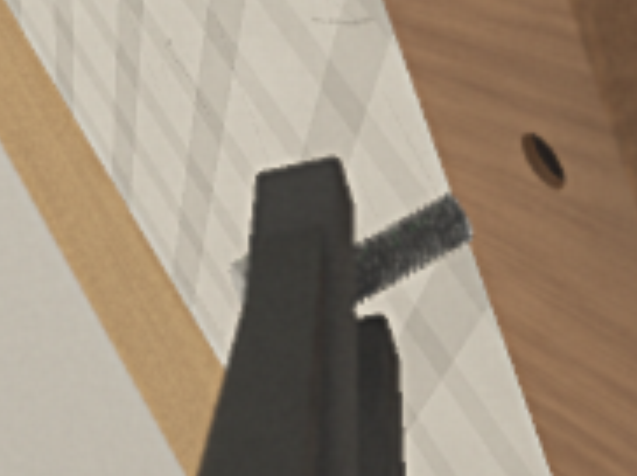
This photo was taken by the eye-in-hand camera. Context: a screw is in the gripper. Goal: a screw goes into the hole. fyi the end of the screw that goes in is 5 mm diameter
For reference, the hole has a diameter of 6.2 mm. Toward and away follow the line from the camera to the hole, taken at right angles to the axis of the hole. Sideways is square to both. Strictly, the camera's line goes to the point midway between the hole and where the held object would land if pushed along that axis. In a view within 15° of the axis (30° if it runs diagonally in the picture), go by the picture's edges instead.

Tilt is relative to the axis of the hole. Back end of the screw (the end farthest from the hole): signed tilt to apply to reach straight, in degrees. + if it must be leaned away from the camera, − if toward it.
-6.4°

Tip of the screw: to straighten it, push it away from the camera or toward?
Away

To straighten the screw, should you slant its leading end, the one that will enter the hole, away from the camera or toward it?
away

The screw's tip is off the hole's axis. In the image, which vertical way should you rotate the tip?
Up

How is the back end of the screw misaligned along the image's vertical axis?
Tilted up

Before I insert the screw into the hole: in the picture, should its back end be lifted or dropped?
Dropped
